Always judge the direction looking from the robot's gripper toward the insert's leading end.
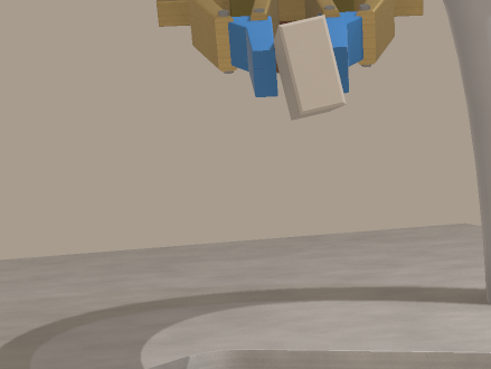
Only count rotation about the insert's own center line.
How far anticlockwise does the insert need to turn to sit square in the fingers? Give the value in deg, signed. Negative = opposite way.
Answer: 10
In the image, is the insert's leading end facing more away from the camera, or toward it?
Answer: Toward
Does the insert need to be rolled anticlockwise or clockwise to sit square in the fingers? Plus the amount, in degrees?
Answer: 10 deg anticlockwise
